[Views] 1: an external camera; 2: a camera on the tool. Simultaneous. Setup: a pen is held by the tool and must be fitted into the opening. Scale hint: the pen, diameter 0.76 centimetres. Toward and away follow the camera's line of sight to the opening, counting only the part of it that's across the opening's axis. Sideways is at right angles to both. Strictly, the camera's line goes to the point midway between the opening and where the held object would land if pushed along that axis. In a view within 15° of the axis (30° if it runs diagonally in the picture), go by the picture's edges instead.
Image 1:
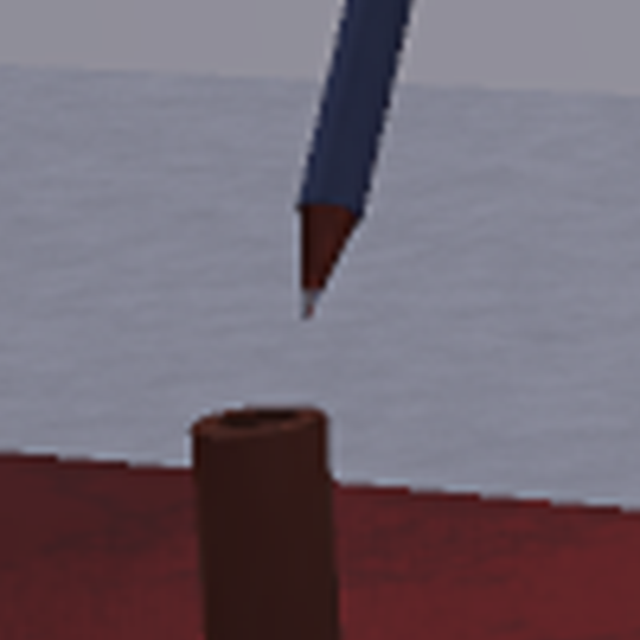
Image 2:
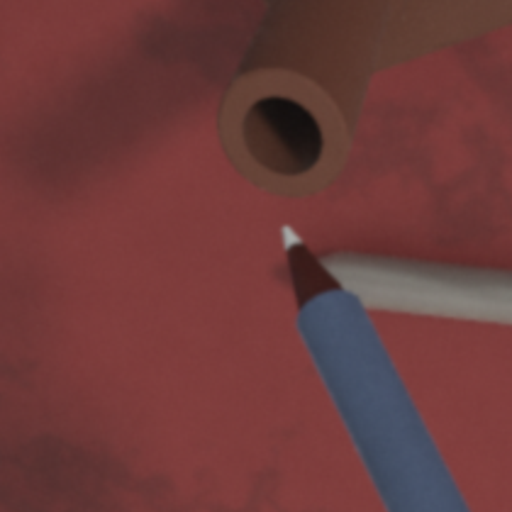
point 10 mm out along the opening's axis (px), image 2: (266, 176)
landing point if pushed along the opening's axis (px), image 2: (300, 185)
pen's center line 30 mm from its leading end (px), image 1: (361, 78)

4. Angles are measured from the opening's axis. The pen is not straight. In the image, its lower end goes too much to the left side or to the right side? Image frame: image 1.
left

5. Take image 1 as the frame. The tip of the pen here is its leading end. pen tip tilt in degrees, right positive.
-16

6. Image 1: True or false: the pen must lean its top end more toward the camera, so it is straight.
True

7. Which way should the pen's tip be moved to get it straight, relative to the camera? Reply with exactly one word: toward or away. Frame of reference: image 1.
away
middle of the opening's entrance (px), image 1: (258, 418)
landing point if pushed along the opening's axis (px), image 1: (310, 410)
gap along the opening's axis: 10 mm
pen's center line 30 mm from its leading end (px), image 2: (391, 438)
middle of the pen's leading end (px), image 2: (285, 228)

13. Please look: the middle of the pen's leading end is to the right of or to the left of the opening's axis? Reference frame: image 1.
right

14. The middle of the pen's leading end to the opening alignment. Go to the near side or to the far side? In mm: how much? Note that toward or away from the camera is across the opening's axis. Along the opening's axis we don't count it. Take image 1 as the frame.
near side, 2 mm
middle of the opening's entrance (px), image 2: (282, 136)
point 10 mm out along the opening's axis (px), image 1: (253, 331)
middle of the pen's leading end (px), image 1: (304, 320)

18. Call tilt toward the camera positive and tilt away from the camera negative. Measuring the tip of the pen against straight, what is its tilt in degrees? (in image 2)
+6°

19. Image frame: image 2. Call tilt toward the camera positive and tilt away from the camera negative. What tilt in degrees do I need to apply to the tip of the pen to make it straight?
-6°

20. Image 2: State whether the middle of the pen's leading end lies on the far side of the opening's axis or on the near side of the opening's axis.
far side

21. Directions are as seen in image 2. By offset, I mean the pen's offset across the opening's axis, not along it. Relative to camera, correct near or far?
Near
